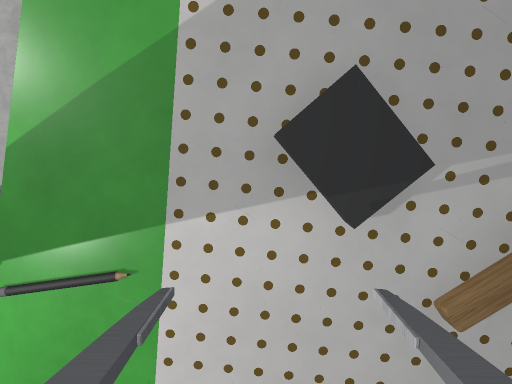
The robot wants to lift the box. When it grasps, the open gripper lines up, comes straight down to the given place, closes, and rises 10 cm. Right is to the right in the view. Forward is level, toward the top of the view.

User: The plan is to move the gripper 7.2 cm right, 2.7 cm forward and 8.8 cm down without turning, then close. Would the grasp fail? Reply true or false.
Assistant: true

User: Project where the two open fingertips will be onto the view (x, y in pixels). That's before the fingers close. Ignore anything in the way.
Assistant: [299, 206] and [423, 205]

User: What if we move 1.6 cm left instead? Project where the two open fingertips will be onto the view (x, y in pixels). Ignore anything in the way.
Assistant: [142, 290] and [339, 291]

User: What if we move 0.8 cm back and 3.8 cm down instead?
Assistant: [194, 274] and [348, 275]
